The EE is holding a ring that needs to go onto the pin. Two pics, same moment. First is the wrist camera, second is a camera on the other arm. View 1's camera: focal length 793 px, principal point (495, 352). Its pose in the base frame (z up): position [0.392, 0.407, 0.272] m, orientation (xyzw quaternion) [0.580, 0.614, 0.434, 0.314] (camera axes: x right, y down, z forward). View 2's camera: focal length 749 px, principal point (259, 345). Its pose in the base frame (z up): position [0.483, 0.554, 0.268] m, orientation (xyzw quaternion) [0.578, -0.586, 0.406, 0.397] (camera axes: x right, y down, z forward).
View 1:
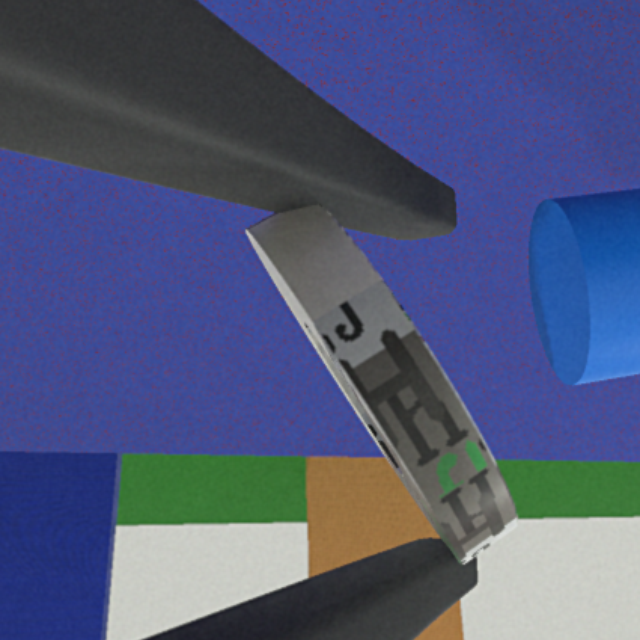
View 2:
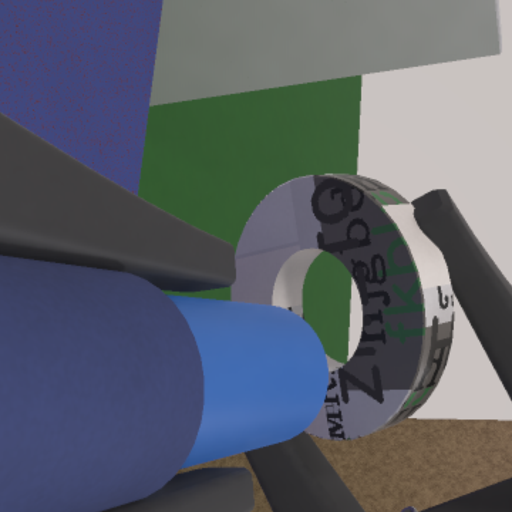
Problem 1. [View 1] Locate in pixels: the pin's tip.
(556, 293)
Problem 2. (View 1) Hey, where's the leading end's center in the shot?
(408, 365)
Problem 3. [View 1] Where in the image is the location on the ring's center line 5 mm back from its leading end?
(377, 385)
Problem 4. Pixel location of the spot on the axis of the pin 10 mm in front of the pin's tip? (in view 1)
(481, 304)
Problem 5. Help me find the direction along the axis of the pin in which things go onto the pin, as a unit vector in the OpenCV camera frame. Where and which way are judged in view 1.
[0.96, -0.15, 0.22]
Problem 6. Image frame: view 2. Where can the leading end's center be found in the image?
(314, 311)
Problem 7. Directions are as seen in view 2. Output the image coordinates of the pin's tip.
(264, 374)
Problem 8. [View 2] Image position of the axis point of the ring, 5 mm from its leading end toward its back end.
(332, 307)
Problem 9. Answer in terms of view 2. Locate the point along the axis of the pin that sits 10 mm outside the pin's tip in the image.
(288, 372)
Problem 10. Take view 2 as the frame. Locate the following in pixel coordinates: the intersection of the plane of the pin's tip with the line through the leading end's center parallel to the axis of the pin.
(270, 306)
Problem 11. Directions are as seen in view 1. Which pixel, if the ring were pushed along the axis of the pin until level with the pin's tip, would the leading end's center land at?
(542, 344)
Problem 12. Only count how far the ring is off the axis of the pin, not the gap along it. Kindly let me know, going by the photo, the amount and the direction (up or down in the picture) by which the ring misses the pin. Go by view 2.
Up, 11.7 mm
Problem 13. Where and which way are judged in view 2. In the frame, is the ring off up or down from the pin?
up
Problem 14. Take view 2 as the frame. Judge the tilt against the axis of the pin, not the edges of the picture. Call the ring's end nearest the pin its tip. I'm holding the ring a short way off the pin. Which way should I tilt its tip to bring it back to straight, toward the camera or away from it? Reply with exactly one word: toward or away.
toward
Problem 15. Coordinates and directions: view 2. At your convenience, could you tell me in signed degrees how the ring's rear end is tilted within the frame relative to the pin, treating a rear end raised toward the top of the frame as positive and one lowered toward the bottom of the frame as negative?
+9°
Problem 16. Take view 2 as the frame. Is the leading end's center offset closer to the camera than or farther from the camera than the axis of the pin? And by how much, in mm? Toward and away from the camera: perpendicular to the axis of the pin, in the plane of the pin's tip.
1.2 mm closer
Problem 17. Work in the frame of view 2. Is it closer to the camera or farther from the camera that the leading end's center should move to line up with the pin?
Farther
